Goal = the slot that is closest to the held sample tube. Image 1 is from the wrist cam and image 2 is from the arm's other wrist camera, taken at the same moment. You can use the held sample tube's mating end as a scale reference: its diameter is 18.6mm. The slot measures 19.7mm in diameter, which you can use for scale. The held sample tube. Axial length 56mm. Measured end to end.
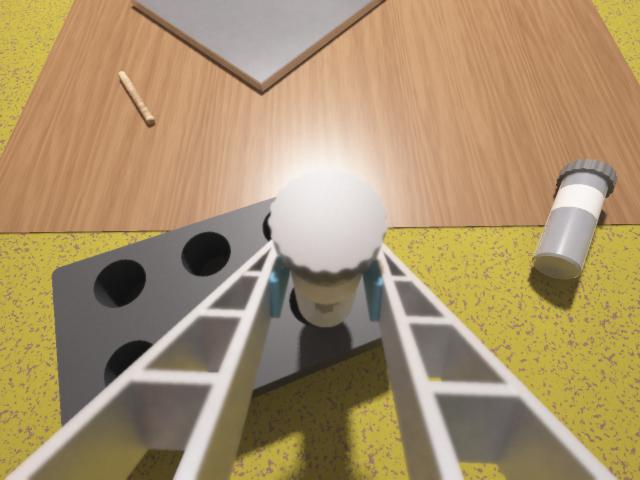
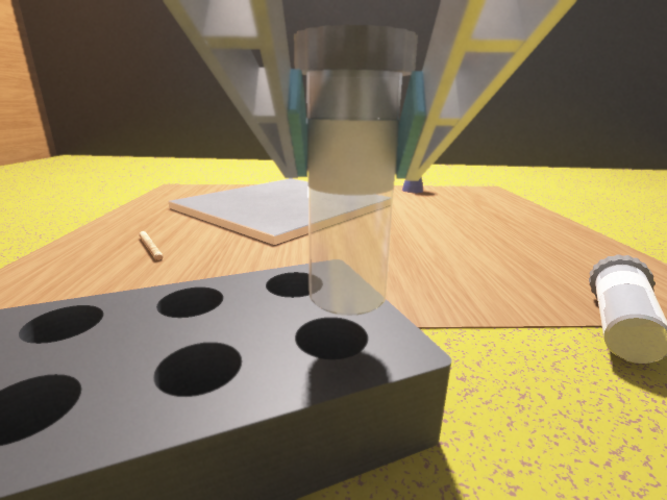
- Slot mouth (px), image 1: (315, 300)
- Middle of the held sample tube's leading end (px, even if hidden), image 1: (325, 299)
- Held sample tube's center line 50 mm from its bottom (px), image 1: (327, 230)
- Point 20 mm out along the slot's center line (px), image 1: (314, 282)
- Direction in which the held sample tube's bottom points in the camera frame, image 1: [0.00, 0.44, 0.90]
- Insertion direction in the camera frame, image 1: [0.00, 0.44, 0.90]
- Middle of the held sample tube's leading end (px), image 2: (347, 297)
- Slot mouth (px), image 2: (331, 336)
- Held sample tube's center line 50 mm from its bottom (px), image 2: (354, 71)
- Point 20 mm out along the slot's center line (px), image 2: (332, 268)
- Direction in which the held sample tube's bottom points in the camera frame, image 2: [-0.01, 0.93, 0.36]
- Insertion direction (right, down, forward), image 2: [-0.01, 0.93, 0.36]
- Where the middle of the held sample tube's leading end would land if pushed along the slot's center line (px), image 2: (346, 345)
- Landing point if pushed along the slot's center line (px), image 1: (325, 310)

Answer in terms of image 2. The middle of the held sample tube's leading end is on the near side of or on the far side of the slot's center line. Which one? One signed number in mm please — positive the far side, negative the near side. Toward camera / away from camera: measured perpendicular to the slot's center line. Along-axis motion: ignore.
-4.0

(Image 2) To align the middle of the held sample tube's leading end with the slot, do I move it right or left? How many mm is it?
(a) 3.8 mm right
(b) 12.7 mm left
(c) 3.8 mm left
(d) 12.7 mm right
c

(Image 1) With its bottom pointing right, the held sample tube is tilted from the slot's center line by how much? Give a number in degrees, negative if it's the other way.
0

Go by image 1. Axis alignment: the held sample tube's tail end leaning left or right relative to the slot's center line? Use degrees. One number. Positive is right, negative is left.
0
